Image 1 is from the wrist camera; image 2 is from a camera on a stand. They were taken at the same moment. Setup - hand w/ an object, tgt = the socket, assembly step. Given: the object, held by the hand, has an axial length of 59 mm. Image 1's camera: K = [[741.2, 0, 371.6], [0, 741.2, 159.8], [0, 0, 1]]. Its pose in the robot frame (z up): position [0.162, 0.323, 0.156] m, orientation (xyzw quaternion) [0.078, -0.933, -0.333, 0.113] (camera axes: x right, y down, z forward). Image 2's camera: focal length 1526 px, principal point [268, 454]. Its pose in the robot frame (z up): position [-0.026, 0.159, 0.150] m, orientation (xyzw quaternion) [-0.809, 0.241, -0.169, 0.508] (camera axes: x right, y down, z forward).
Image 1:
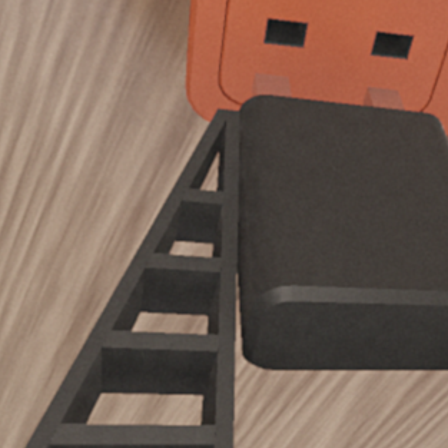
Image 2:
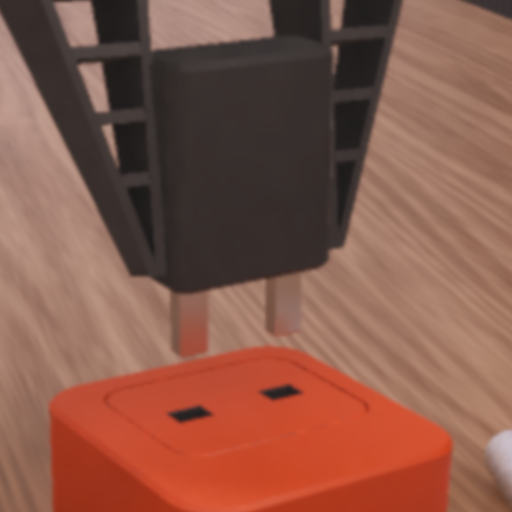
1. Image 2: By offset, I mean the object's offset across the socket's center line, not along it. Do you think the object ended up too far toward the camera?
No

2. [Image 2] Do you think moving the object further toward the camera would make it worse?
No

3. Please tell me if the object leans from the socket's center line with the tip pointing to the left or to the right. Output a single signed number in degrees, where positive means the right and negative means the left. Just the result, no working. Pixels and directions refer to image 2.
+1.3

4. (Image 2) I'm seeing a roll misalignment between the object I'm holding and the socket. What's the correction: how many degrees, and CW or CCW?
2.3° CCW

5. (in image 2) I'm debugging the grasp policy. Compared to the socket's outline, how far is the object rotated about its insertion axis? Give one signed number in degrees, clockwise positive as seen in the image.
2.3°
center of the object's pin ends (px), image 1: [325, 88]
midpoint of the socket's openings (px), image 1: [340, 39]
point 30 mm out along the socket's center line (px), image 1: [362, 129]
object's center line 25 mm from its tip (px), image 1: [345, 173]
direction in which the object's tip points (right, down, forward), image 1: [-0.18, -0.64, 0.74]
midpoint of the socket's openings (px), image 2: [236, 403]
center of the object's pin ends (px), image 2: [237, 342]
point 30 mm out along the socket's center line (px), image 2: [239, 261]
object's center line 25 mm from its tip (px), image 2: [236, 223]
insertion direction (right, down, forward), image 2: [-0.03, 0.90, 0.43]
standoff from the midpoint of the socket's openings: 11 mm
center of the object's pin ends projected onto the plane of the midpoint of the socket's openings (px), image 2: [236, 391]
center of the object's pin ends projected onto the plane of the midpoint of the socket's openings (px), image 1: [320, 58]

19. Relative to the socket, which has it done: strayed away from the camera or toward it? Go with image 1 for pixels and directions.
away

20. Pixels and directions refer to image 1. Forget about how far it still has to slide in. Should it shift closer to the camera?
Yes
